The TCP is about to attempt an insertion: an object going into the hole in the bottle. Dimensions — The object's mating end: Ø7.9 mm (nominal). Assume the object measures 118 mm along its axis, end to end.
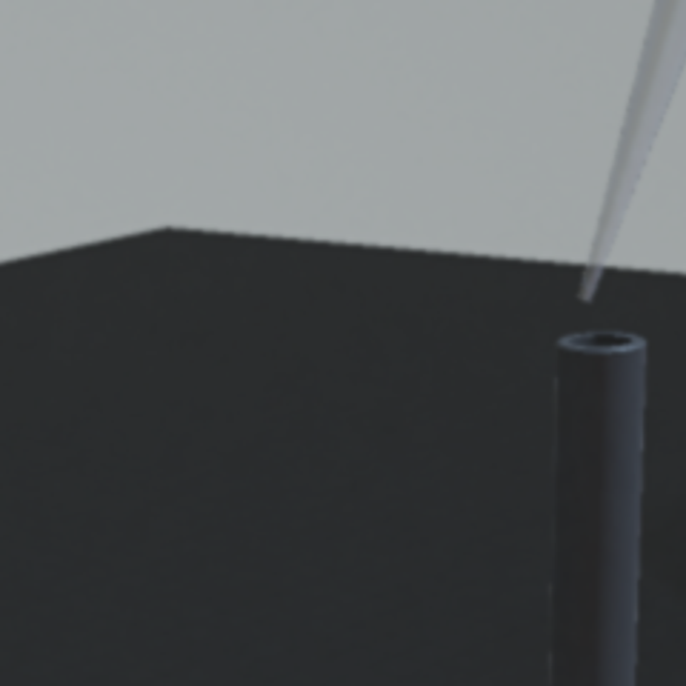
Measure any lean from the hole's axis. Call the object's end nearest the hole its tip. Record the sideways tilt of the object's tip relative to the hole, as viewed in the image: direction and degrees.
Left, 16°
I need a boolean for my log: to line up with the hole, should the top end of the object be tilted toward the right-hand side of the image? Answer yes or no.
no
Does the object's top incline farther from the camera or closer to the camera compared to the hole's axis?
farther
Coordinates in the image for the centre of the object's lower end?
(583, 300)
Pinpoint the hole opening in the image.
(600, 340)
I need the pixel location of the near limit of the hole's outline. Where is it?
(600, 347)
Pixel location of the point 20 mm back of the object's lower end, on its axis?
(630, 157)
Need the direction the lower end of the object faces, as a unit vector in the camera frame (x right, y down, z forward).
[-0.27, 0.95, 0.15]
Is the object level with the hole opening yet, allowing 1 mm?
no
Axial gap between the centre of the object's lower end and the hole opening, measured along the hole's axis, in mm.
5.2 mm
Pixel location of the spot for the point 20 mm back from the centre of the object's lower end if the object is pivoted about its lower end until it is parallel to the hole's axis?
(587, 152)
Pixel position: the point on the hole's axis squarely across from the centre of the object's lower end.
(601, 303)
